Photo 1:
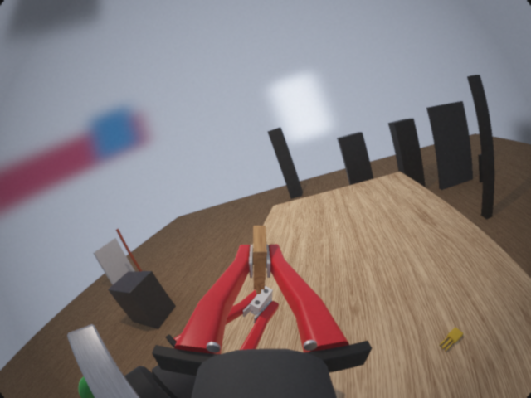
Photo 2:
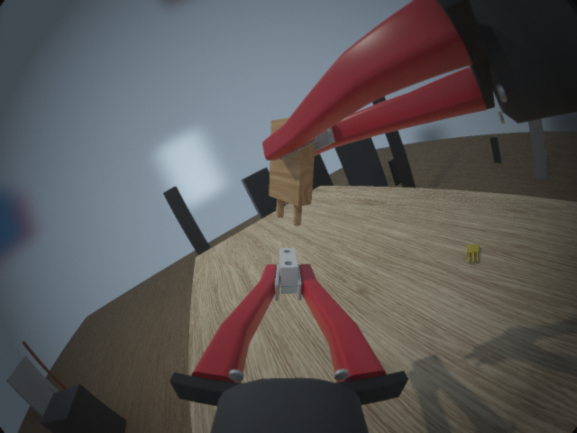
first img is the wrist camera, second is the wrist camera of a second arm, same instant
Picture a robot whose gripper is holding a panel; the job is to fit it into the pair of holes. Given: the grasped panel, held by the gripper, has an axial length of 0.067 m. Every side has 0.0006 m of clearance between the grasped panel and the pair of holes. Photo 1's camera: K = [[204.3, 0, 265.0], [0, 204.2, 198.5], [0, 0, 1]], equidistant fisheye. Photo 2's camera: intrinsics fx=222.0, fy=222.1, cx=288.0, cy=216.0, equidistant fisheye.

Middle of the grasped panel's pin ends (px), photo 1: (258, 284)
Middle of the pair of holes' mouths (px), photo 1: (261, 296)
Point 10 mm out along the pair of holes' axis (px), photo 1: (261, 291)
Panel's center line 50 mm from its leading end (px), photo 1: (259, 252)
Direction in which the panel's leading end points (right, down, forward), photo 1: [-0.04, 0.85, 0.52]
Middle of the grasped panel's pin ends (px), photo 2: (288, 220)
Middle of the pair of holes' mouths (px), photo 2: (287, 257)
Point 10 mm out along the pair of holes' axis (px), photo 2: (287, 244)
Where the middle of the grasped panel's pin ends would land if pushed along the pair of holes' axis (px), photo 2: (288, 260)
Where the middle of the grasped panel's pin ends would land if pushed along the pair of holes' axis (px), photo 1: (258, 300)

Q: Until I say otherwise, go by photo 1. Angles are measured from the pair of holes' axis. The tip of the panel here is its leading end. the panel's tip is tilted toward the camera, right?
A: no

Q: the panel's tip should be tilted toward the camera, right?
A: yes

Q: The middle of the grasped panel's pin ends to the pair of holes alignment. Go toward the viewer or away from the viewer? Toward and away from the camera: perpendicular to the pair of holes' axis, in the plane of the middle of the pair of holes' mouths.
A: Away

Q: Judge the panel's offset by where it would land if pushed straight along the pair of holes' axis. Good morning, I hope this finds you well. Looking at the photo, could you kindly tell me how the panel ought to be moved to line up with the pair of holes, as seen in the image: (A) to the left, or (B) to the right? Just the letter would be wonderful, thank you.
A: B

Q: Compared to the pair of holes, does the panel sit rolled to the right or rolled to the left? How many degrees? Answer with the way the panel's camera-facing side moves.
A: Right, 33 degrees

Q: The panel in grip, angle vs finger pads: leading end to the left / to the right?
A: Left

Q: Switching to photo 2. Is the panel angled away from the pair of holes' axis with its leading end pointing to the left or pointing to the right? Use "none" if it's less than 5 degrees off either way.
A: none

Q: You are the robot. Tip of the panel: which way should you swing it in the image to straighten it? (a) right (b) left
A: a
